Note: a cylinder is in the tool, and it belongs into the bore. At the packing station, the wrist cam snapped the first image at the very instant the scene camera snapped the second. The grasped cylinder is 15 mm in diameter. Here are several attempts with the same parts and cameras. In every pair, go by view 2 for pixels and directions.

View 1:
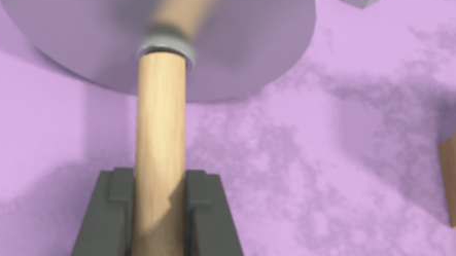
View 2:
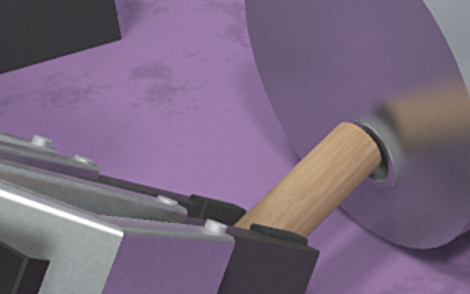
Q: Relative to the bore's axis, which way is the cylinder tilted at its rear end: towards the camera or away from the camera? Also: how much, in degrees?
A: Towards, 1°

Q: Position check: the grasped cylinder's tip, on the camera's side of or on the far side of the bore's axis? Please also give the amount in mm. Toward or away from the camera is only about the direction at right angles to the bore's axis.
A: Camera's side, 2.8 mm

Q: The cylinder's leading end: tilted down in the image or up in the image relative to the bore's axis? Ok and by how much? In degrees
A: Up, 14°

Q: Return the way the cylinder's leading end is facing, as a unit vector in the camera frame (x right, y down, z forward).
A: [0.64, -0.57, 0.52]

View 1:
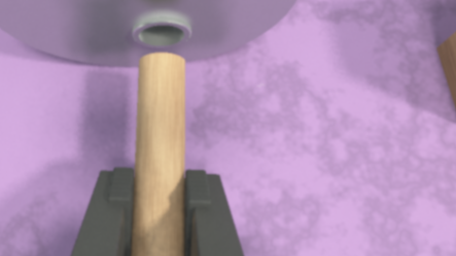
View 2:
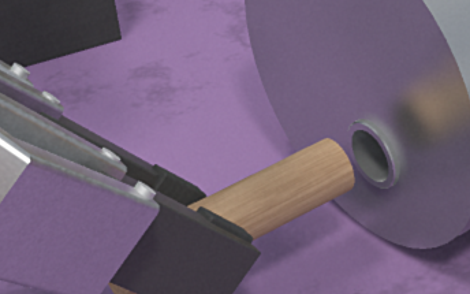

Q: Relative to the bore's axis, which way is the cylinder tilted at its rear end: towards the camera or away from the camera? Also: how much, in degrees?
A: Away, 2°

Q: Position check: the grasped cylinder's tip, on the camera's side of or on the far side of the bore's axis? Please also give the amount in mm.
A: Camera's side, 1.9 mm

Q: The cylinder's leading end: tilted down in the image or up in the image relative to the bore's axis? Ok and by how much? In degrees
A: Down, 2°

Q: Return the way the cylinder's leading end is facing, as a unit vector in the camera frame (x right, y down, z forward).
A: [0.81, -0.36, 0.46]

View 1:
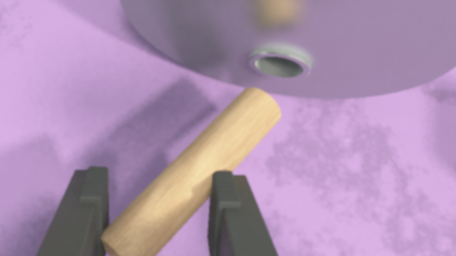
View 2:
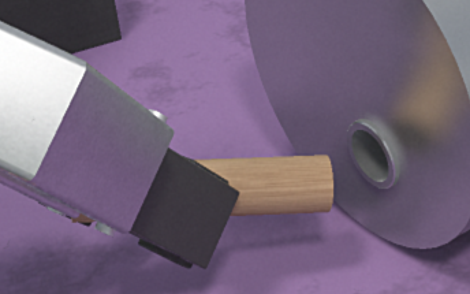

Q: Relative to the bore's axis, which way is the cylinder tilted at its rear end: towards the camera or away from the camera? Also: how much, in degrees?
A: Away, 15°

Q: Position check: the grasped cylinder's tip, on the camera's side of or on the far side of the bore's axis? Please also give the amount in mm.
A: Far side, 4.0 mm

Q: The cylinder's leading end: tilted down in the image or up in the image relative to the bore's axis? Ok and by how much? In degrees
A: Down, 26°

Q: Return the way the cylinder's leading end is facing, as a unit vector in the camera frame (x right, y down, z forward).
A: [0.98, -0.02, 0.18]

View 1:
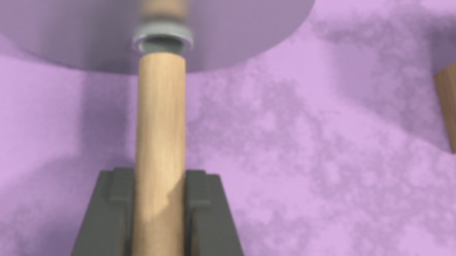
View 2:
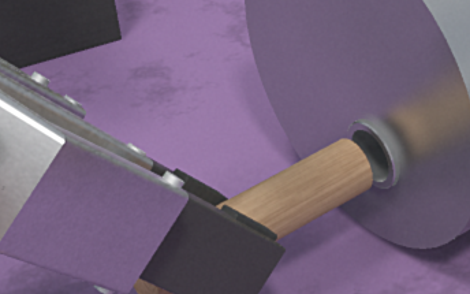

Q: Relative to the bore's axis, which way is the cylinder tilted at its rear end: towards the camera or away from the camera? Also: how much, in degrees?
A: 0°

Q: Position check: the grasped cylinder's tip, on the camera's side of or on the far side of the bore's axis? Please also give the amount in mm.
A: 0.0 mm

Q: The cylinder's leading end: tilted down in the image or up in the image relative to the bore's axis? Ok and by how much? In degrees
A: 0°

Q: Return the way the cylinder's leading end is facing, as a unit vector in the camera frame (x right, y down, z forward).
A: [0.79, -0.38, 0.49]

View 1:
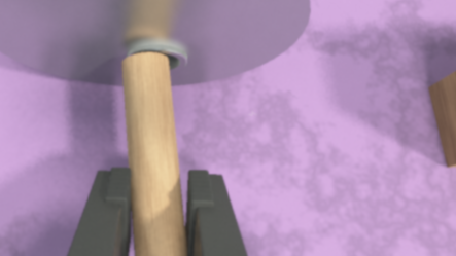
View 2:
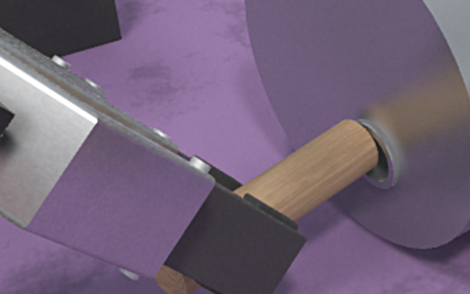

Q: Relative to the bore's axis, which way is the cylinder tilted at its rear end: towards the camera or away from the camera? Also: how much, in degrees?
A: Towards, 4°

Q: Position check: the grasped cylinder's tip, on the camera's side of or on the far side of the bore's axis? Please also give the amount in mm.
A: Far side, 1.3 mm

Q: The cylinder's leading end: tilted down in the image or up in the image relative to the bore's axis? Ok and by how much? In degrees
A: Up, 4°

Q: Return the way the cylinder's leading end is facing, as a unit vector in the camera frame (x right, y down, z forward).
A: [0.72, -0.42, 0.56]

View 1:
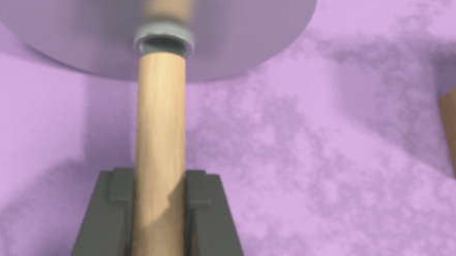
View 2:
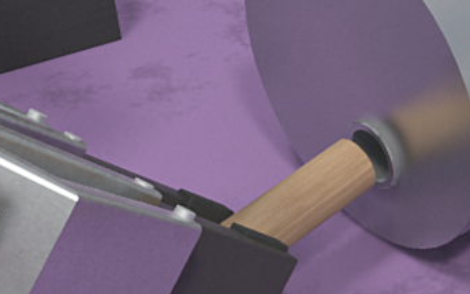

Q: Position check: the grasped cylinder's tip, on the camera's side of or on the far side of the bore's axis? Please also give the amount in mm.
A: 0.0 mm

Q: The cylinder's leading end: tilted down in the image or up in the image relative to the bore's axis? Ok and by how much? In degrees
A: Up, 6°

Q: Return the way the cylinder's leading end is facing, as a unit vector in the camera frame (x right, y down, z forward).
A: [0.74, -0.47, 0.49]
